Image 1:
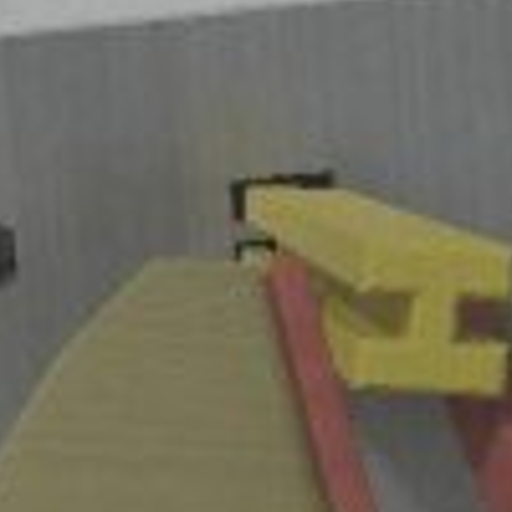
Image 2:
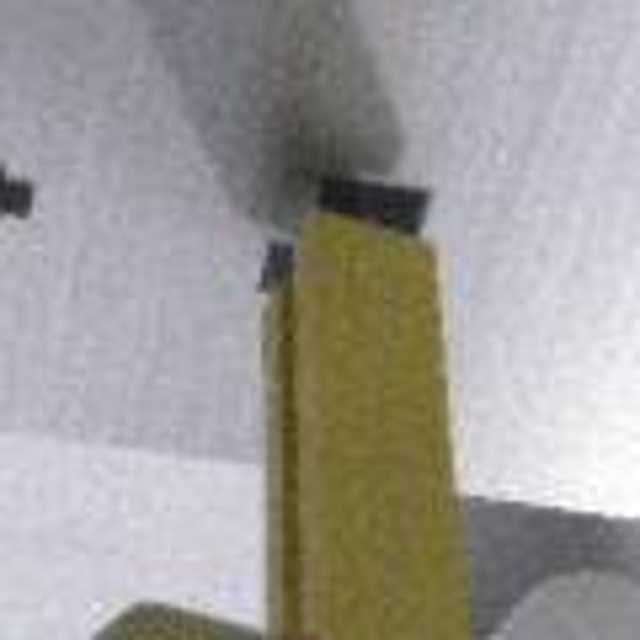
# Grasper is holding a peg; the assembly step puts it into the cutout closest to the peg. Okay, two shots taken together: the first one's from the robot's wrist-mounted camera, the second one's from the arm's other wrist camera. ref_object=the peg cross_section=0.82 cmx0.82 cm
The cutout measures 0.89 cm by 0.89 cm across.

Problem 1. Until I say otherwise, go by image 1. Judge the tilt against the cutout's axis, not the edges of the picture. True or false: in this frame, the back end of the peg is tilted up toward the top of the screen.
True
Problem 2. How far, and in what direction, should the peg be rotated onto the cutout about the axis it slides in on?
9 degrees counterclockwise
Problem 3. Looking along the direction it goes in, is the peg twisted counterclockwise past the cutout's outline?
No.
